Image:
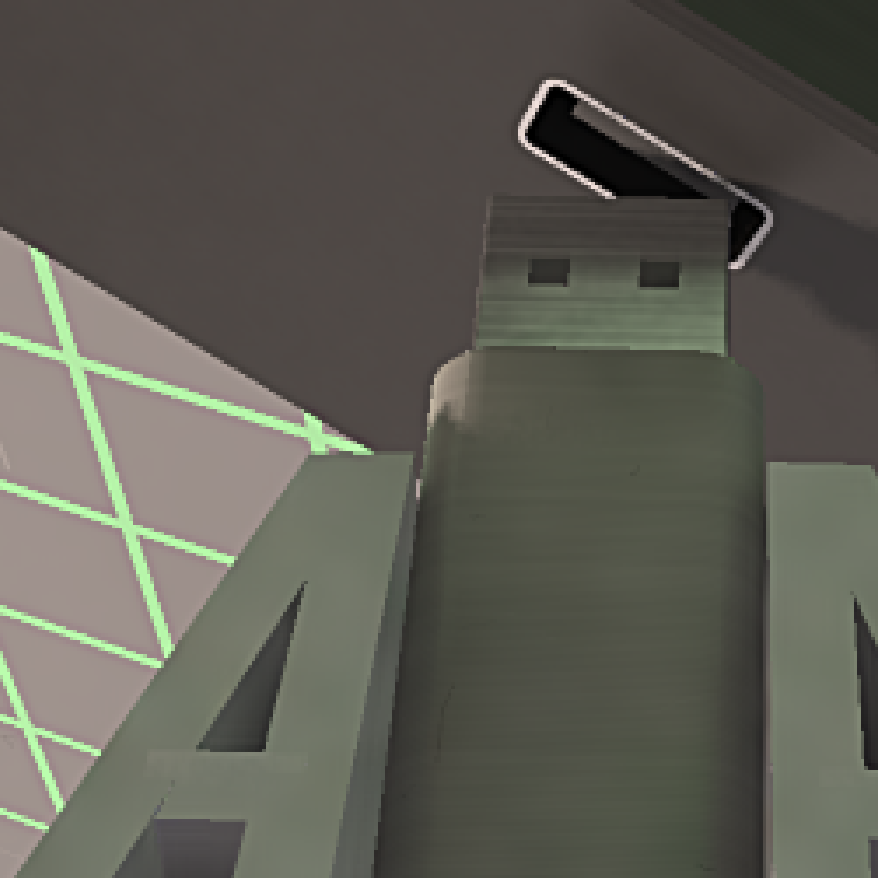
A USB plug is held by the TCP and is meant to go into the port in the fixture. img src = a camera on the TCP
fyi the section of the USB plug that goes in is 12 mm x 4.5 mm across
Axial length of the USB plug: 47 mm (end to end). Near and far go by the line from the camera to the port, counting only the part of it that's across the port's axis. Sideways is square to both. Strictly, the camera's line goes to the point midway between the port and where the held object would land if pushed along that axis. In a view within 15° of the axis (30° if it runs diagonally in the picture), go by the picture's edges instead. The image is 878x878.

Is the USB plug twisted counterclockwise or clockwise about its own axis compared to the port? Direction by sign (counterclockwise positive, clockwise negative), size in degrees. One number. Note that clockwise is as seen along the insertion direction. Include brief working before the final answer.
Across its leading end, its midline runs from (490, 224) to (729, 229)
Matched to the port, that would run from (497, 189) to (719, 263)
So it's rolled about 23° counterclockwise
Answer: 23

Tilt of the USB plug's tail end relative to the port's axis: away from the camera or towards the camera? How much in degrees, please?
12° towards

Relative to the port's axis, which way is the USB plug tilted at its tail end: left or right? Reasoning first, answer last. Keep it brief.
Leading end at (609, 227)
30 mm back along its center line: (579, 714)
If it were straight, that would be at (331, 698)
The difference has a component of 218.6 px right
At about 23.48 px/mm, that's 218.6 / 23.48 = 9.3 mm
Its tail end leans asin(9.3 / 30) = 18° that way, so its leading end points left
Answer: Right

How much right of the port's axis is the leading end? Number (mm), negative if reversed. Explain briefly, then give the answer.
Leading end at (609, 227), port at (644, 175)
Gap along the axis ≈ 4.0 mm
Pushed straight in, it lands at (641, 174)
Its miss has a component of 3.6 px left
Scale that way ≈ 19.64 px/mm
Offset = 3.6 / 19.64 = 0.2 mm
Answer: -0.2

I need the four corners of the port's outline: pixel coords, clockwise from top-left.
(553, 80), (770, 214), (731, 267), (521, 138)

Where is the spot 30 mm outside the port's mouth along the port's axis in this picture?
(377, 628)

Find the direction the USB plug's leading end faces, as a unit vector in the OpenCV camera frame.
[0.03, -0.71, 0.70]

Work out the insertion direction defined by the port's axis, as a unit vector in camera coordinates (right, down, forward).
[0.39, -0.70, 0.59]
